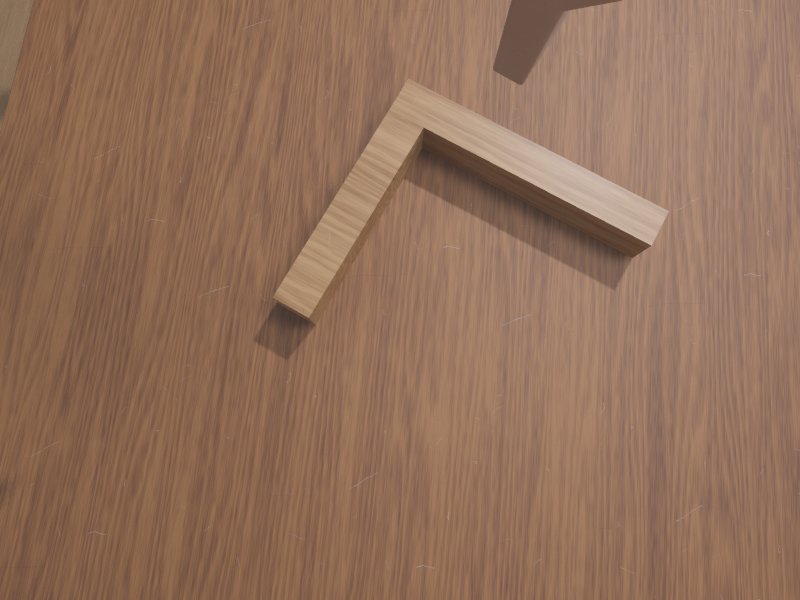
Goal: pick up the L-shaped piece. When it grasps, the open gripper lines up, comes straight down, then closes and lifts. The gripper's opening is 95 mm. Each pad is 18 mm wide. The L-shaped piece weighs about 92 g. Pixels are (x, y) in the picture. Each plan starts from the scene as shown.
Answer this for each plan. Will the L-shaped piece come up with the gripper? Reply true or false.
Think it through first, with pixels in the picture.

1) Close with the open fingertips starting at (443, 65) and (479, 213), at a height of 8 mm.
Way in: clear.
The fingers overlap it by 16 mm from their tips.
Width at the pads: 41 mm
Once gripped, the pads press on it head-on.
Weight: about 92 g
Center of mass: (448, 190), 32 mm horizontally from the middle of where it's gripped
The pads can hold that.
Answer: true

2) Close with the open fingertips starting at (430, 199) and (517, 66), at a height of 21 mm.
Way in: clear.
The fingers overlap it by 4 mm from their tips.
Width at the pads: 21 mm
Once gripped, the pads press on it head-on.
Weight: about 92 g
Center of mass: (448, 190), 31 mm horizontally from the middle of where it's gripped
The pads can hold that.
Answer: true

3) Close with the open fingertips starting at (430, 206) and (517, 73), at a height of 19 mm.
Way in: clear.
The fingers overlap it by 6 mm from their tips.
Width at the pads: 21 mm
Once gripped, the pads press on it head-on.
Weight: about 92 g
Center of mass: (448, 190), 31 mm horizontally from the middle of where it's gripped
The pads can hold that.
Answer: true

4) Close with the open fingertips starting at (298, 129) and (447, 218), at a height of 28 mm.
Way in: clear.
Between the pads: nothing. They close 4 mm short of it.
Answer: false

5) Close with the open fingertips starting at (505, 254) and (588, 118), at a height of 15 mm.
Way in: clear.
The fingers overlap it by 9 mm from their tips.
Width at the pads: 21 mm
Once gripped, the pads press on it head-on.
Weight: about 92 g
Center of mass: (448, 190), 56 mm horizontally from the middle of where it's gripped
The pads can hold that.
Answer: true

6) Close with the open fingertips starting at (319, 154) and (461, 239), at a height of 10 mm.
Way in: clear.
The fingers overlap it by 14 mm from their tips.
Width at the pads: 22 mm
Once gripped, the pads press on it head-on.
Weight: about 92 g
Center of mass: (448, 190), 43 mm horizontally from the middle of where it's gripped
The pads can hold that.
Answer: true
